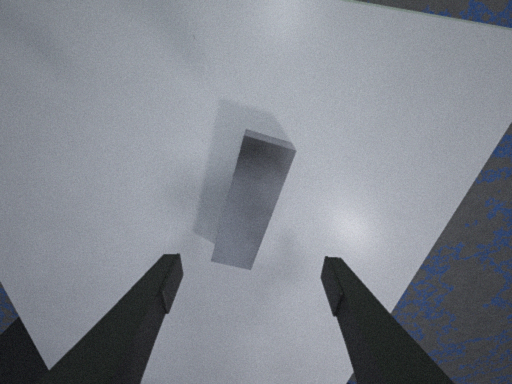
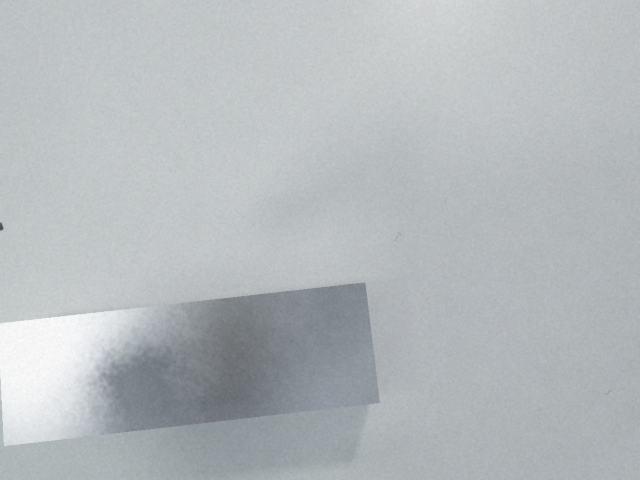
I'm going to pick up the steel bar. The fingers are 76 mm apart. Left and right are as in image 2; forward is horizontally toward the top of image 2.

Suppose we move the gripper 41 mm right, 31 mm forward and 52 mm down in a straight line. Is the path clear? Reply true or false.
true
